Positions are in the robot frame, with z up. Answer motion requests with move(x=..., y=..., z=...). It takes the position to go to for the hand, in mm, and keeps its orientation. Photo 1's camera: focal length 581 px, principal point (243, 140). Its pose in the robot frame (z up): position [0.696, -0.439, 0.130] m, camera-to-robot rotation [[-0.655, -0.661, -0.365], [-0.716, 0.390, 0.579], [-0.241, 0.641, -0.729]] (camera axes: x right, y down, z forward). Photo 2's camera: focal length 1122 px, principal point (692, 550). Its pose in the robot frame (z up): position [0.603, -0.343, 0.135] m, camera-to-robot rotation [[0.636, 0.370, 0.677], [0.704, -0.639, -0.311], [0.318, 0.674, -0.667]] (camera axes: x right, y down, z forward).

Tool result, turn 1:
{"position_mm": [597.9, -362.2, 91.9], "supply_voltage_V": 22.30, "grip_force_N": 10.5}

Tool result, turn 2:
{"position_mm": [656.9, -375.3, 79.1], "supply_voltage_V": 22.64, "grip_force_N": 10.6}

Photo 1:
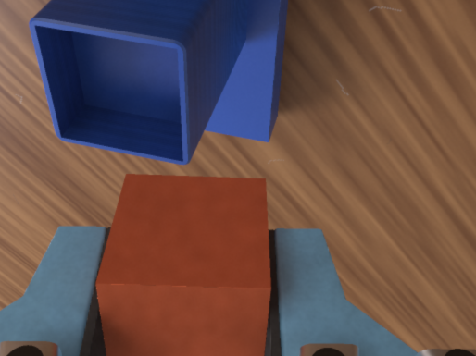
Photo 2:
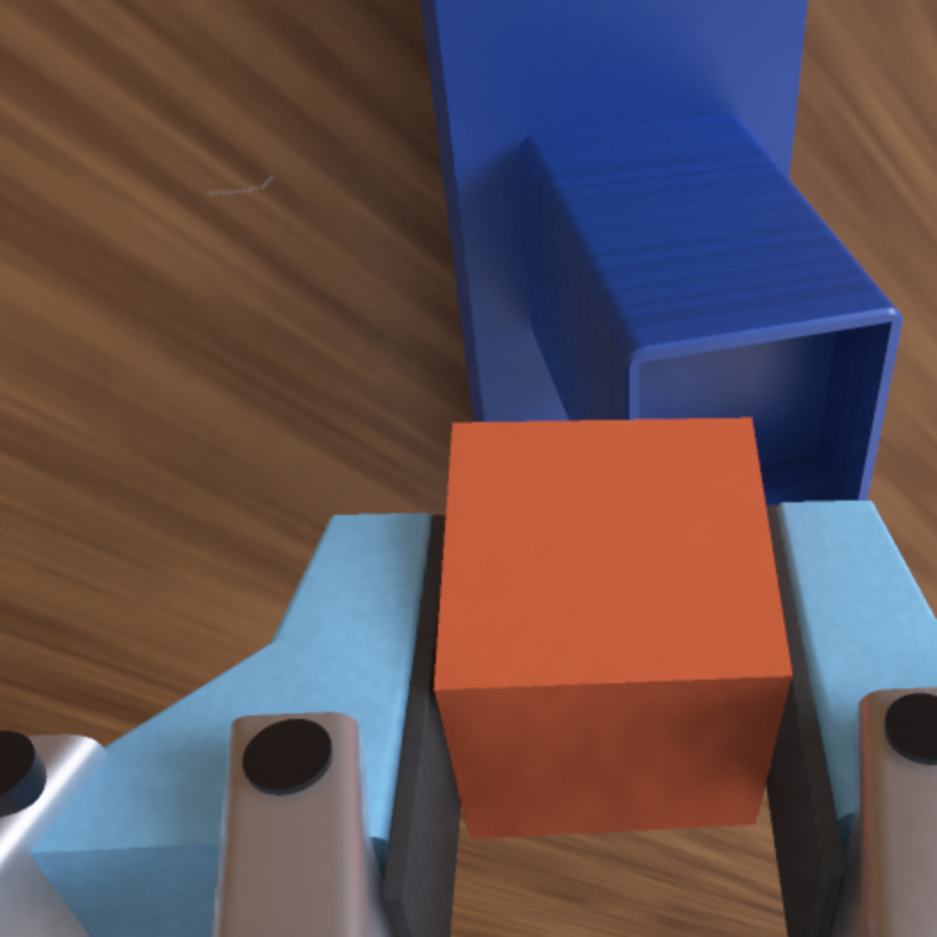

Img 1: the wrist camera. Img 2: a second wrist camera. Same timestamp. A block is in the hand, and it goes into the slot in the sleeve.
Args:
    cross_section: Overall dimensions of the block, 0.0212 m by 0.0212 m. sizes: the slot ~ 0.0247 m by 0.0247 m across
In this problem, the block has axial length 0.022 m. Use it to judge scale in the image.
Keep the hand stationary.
move(x=656.9, y=-375.3, z=79.1)
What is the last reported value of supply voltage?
22.64 V
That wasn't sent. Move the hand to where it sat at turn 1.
move(x=597.9, y=-362.2, z=91.9)
